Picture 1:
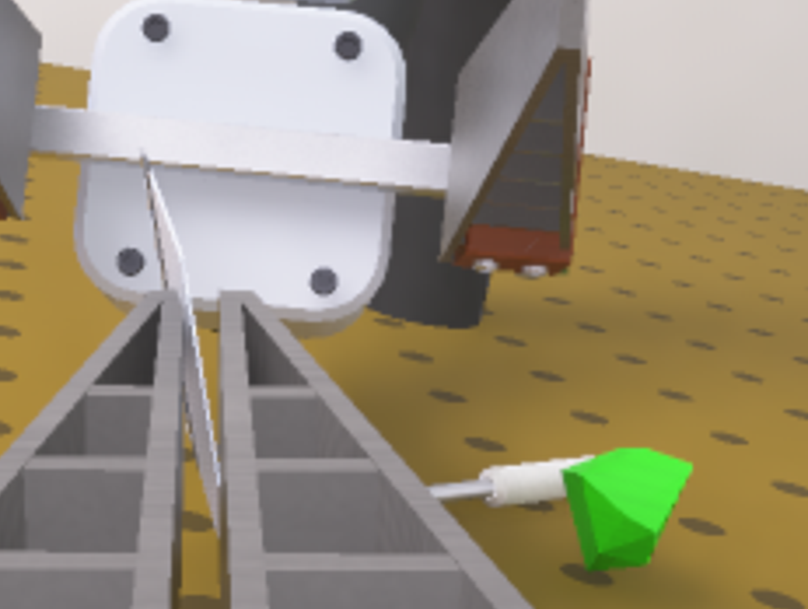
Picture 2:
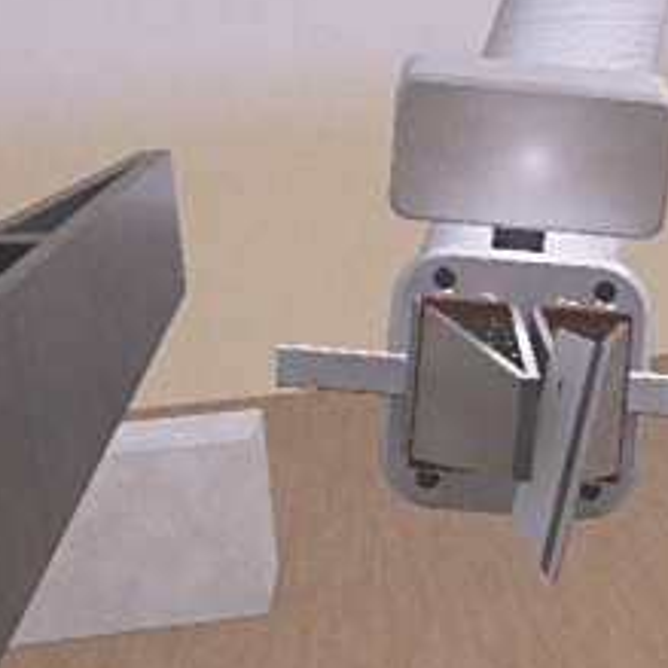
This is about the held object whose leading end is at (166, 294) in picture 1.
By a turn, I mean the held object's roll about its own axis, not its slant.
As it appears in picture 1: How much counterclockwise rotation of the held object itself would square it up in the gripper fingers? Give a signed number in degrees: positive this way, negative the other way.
-9.2

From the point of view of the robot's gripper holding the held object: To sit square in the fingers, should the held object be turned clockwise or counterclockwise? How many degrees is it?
Clockwise, 9.2°

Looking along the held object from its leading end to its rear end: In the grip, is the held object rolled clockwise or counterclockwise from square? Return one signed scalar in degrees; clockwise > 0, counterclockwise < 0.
9.2
